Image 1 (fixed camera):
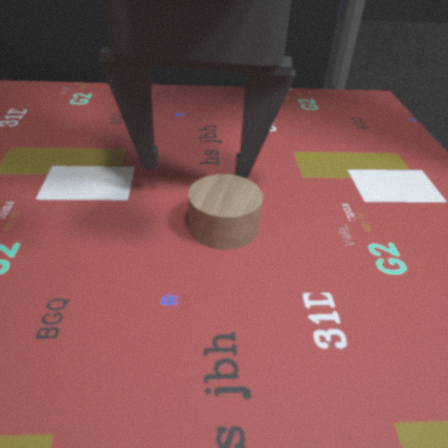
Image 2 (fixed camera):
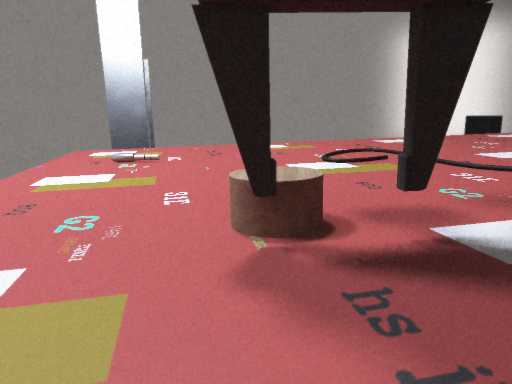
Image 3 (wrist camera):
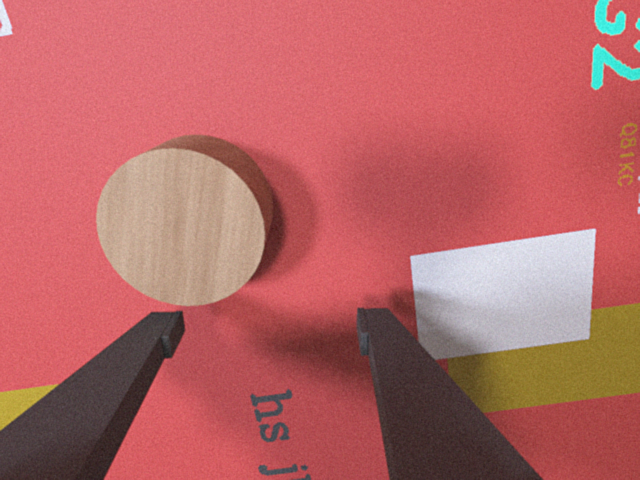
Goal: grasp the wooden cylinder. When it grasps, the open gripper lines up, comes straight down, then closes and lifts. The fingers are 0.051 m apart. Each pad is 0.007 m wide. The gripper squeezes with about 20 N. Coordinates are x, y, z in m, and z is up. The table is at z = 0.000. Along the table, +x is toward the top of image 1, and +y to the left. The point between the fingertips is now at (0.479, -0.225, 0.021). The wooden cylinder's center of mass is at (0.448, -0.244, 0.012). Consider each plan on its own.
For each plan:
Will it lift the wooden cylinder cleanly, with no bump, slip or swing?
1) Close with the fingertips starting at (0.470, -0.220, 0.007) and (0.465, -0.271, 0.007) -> No
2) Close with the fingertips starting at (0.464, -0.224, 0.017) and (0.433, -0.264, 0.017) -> Yes
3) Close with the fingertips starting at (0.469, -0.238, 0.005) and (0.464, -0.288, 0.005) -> No
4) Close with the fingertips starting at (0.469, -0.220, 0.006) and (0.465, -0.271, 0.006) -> No
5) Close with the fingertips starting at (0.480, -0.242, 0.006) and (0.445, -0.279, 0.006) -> No
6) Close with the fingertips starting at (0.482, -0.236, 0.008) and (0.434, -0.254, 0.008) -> No
